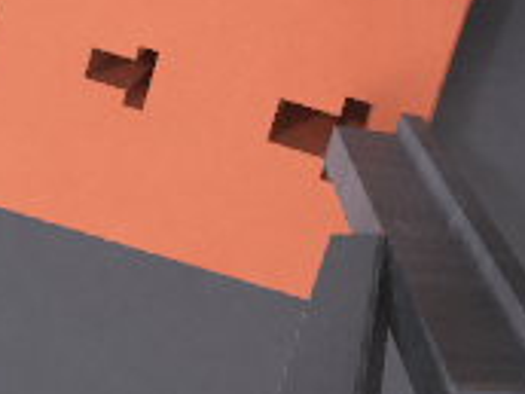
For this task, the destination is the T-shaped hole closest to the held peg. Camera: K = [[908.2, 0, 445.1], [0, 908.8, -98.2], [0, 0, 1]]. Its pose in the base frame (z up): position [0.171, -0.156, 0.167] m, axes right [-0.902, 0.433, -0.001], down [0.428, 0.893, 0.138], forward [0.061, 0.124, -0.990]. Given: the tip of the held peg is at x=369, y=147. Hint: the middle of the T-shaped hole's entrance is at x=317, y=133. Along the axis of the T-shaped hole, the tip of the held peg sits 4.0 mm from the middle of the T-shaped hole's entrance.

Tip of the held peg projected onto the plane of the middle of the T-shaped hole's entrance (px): x=371, y=138
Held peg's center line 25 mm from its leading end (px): x=412, y=234
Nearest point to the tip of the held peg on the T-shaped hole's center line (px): x=313, y=142
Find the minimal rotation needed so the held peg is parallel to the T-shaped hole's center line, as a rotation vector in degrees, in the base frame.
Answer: [13, 14, 0]
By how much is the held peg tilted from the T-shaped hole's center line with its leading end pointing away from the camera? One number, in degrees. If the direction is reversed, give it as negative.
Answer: 0
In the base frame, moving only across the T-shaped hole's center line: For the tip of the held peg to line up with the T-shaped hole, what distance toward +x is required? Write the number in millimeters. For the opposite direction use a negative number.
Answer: +7.7
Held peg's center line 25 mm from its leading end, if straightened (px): x=353, y=223
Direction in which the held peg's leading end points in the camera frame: [-0.32, -0.22, 0.92]
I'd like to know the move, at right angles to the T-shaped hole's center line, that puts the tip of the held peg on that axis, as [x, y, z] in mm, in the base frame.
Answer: [7.7, -4.6, 0.0]
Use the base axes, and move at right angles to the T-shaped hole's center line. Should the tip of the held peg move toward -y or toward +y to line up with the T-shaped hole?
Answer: -y
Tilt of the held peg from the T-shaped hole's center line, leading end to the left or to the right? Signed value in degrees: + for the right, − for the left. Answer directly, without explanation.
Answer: -19
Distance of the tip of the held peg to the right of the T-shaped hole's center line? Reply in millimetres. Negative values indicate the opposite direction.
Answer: +8.8
